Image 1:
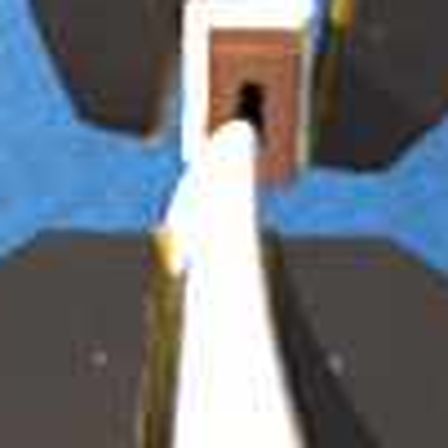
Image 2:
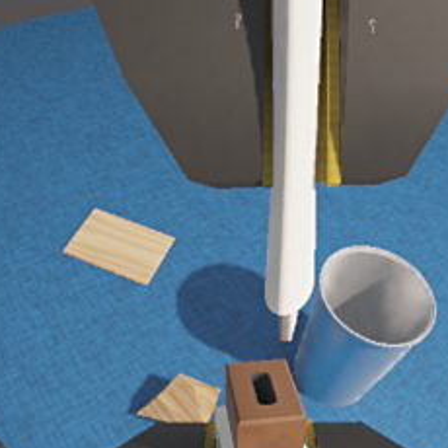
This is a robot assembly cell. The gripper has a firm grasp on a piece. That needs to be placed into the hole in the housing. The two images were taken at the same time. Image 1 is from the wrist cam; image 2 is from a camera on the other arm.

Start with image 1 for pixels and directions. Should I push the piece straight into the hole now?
Not yet. Swing the piece's back end 2 deg away from the camera, pivoting on its tip. Turn it 21 deg counterclockwise, as seen from its back end. Shift the piece 3.7 mm right and 2.3 mm towards the camera. Then guide it straight in.
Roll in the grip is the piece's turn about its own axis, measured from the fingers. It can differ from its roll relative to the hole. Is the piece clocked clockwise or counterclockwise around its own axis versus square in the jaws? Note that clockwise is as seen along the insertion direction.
Clockwise
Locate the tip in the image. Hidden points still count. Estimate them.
[211, 176]
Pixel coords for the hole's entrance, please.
[251, 119]
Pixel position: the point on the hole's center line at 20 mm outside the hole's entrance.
[258, 210]
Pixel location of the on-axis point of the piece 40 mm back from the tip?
[223, 418]
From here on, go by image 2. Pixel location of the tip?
[287, 328]
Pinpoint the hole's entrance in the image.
[263, 387]
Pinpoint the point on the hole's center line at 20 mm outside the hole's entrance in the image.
[267, 247]
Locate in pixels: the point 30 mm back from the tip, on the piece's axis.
[296, 94]
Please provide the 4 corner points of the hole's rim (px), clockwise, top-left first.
[250, 373], [267, 372], [276, 403], [258, 404]
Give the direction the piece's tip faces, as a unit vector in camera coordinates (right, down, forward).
[0.00, 0.84, 0.54]
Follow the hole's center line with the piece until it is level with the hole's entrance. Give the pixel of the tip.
[285, 373]
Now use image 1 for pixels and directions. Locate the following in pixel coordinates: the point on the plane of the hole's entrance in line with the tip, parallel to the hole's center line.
[211, 145]
